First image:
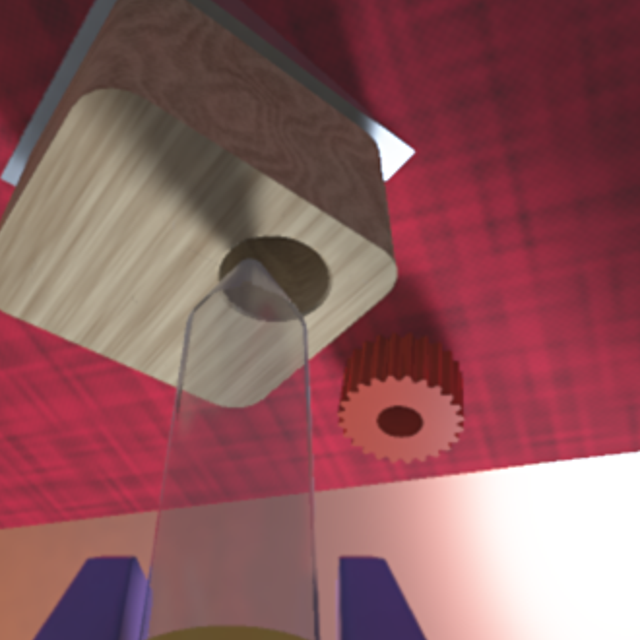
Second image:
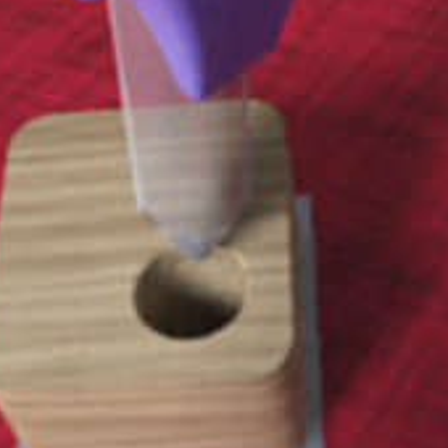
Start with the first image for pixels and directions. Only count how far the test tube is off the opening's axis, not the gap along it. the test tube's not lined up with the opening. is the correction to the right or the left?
to the right
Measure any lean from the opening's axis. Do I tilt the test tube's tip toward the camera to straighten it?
Yes.
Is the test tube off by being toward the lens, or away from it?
Toward the lens, 5 mm.
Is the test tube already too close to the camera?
Yes
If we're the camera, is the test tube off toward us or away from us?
toward us
